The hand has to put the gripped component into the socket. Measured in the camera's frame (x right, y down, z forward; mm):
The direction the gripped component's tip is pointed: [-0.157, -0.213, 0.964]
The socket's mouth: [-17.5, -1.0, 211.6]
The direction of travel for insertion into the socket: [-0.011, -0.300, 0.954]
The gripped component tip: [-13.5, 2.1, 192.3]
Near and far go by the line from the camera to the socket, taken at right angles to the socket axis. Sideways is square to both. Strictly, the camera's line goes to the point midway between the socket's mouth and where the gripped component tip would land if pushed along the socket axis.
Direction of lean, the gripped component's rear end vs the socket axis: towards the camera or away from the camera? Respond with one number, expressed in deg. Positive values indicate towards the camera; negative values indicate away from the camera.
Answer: +7
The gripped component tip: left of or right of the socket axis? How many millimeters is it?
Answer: 3.1 mm right
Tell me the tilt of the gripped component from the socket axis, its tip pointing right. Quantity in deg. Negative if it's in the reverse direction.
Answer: -7
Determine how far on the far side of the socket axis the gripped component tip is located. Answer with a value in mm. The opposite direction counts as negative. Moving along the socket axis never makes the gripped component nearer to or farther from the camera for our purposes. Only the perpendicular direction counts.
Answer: -3.6
